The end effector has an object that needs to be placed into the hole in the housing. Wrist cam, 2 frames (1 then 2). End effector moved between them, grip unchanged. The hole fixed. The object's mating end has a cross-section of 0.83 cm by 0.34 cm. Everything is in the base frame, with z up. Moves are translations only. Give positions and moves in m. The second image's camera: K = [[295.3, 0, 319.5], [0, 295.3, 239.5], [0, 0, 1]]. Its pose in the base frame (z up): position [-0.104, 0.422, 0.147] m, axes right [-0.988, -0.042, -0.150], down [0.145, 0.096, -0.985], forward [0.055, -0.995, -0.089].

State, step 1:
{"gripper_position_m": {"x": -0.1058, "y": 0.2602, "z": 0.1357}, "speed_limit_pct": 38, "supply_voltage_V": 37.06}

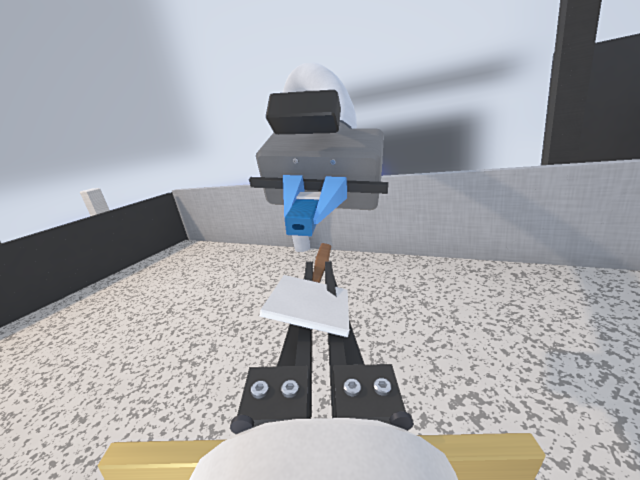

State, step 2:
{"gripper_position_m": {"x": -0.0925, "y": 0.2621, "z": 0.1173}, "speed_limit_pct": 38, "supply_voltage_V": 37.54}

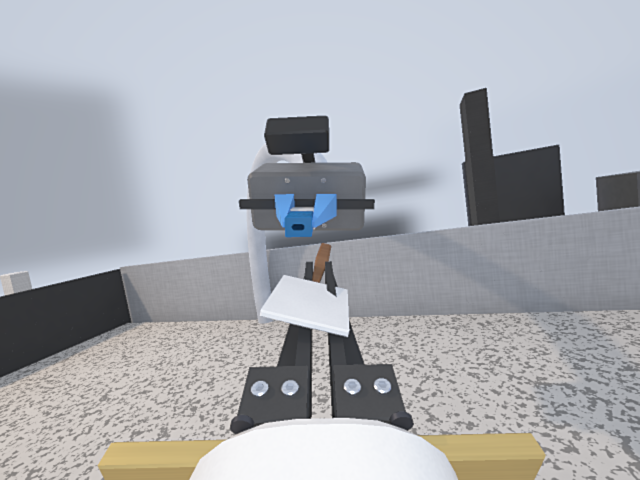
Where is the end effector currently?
{"x": -0.0925, "y": 0.2621, "z": 0.1173}

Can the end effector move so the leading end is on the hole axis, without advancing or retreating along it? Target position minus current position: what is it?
{"x": 0.0192, "y": 0.0022, "z": 0.0166}
